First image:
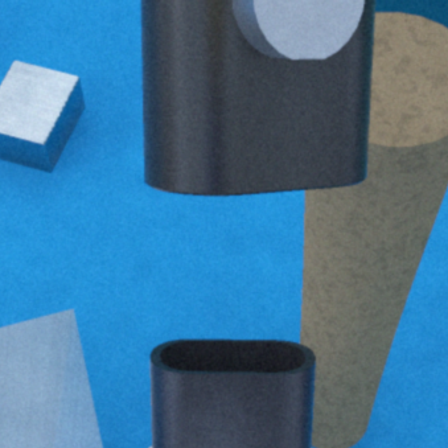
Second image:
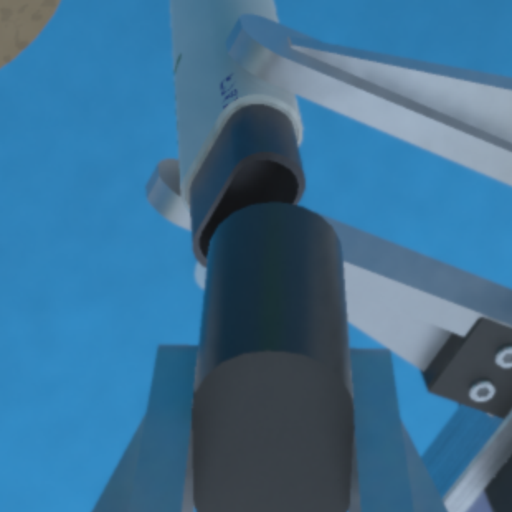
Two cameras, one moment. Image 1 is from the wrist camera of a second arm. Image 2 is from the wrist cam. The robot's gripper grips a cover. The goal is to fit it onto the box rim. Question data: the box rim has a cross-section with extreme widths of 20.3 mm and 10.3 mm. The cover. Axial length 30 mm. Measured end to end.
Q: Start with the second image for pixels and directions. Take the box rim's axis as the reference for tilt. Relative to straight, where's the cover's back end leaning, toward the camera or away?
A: It's leaning toward the camera.

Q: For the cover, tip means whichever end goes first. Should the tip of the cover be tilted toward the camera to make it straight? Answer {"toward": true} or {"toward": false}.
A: {"toward": true}

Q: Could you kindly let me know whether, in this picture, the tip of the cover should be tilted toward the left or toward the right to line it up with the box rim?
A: The tip should be tilted toward the left.

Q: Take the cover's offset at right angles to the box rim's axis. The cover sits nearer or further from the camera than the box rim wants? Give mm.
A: Nearer, 1.8 mm.

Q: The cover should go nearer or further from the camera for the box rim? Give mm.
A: Further, 1.8 mm.

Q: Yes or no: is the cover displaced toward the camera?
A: Yes

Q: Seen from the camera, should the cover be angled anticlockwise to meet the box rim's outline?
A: No

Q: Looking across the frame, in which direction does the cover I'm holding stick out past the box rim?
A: To the right.

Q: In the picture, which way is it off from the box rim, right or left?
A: right
